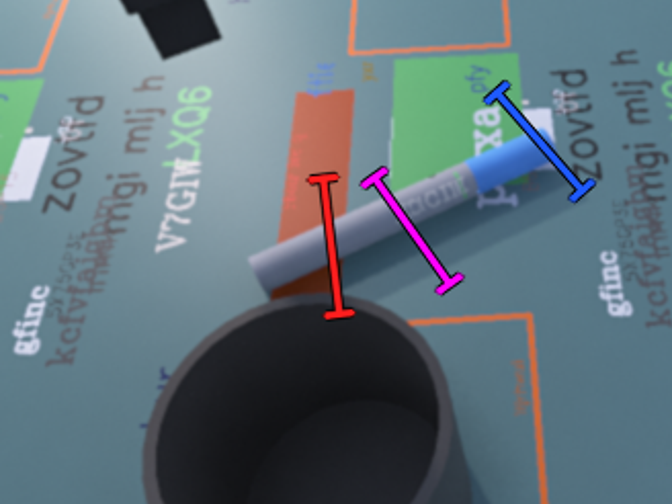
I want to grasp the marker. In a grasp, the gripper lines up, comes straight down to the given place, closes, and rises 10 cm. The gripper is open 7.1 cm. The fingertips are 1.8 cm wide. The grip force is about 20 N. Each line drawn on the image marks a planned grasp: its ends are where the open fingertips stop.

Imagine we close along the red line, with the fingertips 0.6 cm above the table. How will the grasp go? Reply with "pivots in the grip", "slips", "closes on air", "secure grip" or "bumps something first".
secure grip
